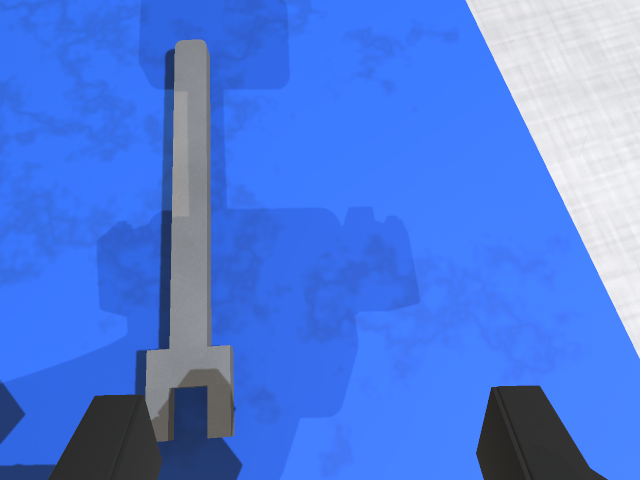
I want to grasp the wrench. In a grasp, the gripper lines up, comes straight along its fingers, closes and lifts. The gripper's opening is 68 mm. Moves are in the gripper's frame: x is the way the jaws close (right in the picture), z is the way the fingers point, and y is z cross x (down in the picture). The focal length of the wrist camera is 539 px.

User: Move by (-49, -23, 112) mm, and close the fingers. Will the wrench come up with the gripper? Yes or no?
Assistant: No

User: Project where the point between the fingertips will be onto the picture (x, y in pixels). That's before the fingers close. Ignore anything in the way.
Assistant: (175, 126)

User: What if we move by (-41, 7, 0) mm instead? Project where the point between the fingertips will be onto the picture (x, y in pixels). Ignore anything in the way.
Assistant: (127, 450)

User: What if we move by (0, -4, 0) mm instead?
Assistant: (318, 411)
